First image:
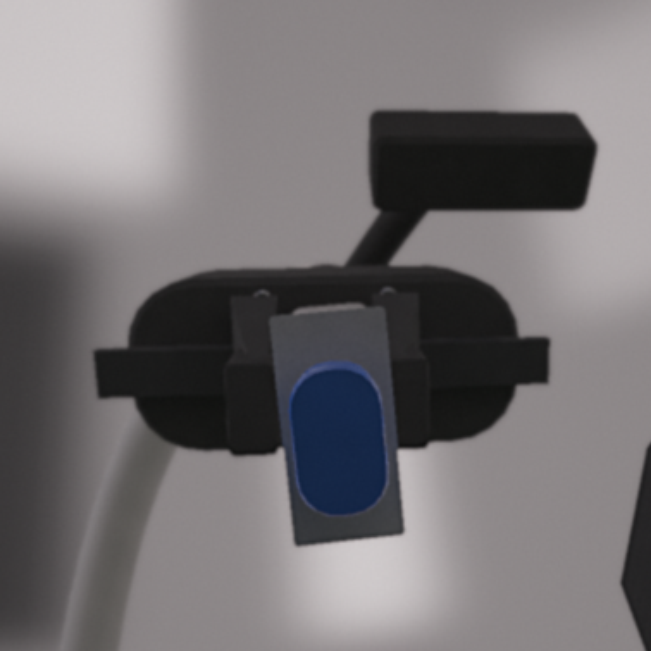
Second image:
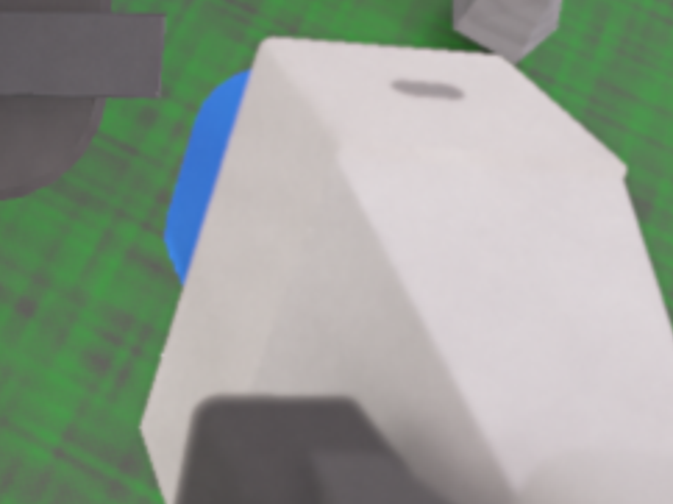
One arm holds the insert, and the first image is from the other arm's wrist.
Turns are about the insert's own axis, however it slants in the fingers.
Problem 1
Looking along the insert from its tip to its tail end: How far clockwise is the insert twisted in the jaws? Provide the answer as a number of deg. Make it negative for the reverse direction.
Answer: -4

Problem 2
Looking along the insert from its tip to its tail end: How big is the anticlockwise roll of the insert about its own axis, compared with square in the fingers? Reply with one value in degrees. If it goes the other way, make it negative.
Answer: 4

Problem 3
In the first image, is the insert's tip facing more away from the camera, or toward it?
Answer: toward

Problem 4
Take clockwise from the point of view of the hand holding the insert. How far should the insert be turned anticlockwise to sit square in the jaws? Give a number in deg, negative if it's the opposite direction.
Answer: 4

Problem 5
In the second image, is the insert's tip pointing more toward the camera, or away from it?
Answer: away

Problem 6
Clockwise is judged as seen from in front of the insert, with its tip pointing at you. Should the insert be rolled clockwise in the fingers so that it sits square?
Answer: yes
